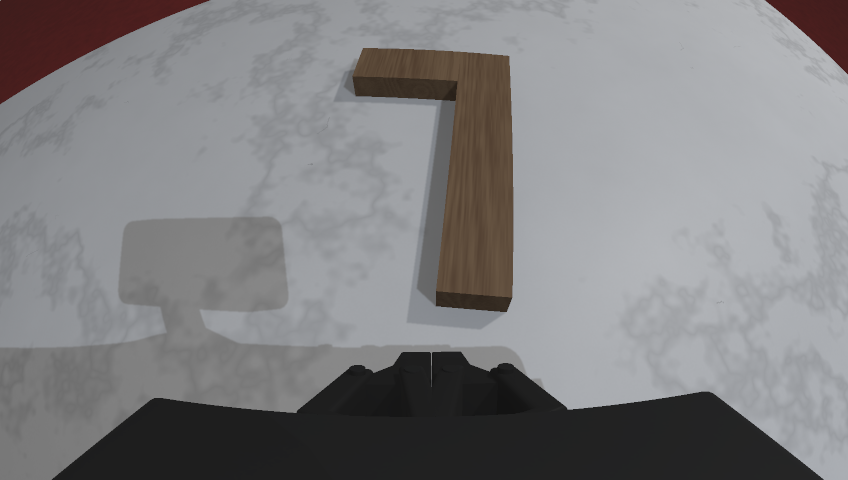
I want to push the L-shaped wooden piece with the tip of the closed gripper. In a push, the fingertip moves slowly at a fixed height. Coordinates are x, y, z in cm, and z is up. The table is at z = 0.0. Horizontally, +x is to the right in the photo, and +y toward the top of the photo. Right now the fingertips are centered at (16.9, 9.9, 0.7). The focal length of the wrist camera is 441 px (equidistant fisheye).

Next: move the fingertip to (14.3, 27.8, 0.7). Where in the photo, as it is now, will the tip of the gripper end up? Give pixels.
(382, 45)

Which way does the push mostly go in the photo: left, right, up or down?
up

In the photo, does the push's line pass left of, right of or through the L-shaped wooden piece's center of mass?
Left of it

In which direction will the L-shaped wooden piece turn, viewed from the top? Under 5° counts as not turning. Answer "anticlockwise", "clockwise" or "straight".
clockwise
